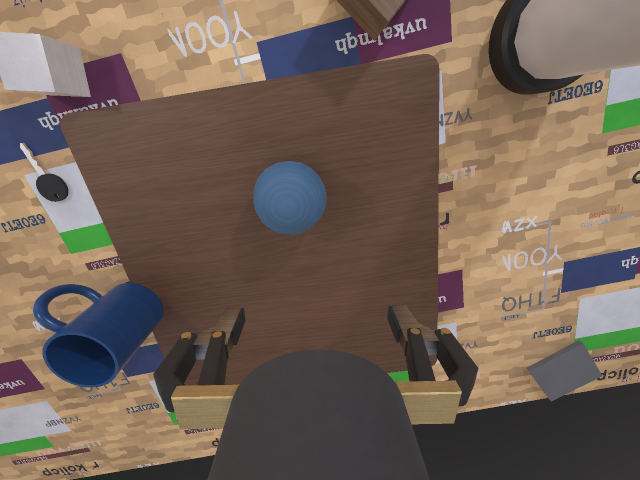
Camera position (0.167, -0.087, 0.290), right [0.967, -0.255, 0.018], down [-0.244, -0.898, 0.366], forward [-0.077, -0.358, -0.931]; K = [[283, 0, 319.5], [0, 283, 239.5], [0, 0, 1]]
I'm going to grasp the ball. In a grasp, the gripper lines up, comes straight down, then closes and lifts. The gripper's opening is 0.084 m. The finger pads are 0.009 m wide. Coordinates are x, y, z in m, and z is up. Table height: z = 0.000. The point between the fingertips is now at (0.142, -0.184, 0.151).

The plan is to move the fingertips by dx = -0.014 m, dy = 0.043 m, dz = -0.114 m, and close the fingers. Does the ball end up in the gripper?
Yes.

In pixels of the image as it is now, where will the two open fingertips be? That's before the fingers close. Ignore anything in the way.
(241, 203) and (334, 202)

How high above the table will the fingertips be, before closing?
0.037 m

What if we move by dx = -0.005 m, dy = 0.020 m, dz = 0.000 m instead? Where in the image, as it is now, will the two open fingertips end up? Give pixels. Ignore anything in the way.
(223, 287) and (372, 285)

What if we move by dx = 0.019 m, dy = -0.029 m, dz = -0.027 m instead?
(293, 317) and (411, 315)

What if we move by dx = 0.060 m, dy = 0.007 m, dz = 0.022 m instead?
(345, 302) and (514, 299)

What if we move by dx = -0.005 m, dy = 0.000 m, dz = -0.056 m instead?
(255, 271) and (364, 270)

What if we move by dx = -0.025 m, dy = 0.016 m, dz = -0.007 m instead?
(198, 294) and (339, 292)

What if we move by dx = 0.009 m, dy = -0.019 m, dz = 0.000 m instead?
(269, 336) and (407, 334)

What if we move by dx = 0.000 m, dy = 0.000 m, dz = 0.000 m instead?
(244, 314) and (387, 312)

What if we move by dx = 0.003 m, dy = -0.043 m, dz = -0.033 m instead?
(278, 332) and (390, 330)
